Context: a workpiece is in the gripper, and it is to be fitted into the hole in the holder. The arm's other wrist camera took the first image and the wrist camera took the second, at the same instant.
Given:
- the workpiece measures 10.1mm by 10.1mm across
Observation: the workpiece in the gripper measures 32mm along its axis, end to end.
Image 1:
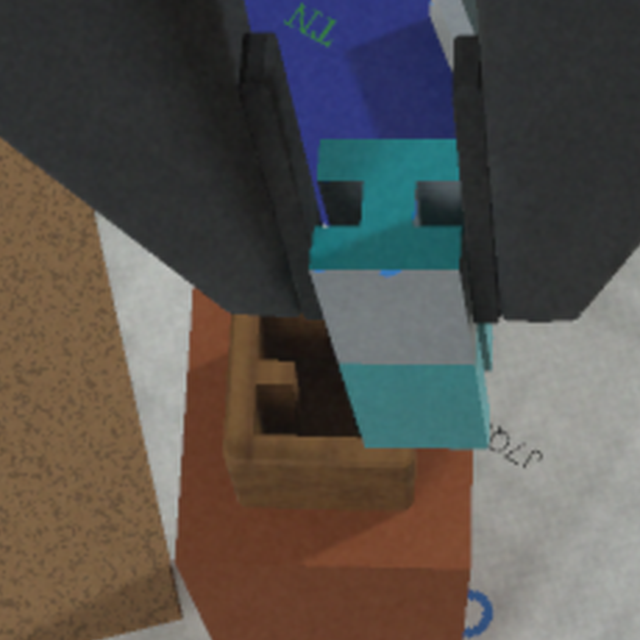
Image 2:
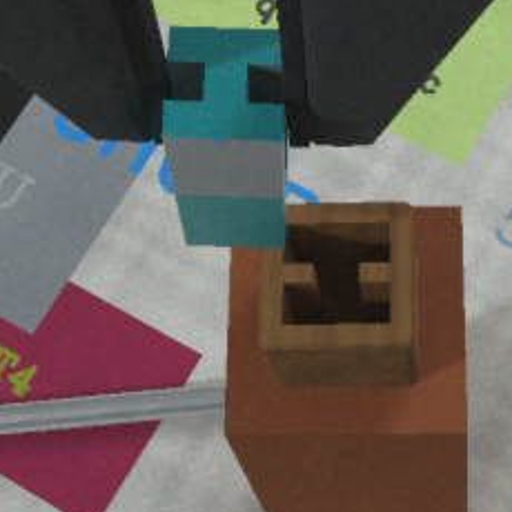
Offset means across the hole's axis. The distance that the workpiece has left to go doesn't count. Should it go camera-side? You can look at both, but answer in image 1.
No.
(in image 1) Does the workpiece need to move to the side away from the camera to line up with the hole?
Yes
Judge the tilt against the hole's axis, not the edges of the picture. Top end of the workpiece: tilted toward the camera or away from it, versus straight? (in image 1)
Away
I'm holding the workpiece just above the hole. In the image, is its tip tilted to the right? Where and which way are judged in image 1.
Yes
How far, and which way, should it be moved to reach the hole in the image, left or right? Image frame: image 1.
9.0 mm left
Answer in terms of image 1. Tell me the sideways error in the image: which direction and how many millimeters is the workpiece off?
Right, 9.0 mm
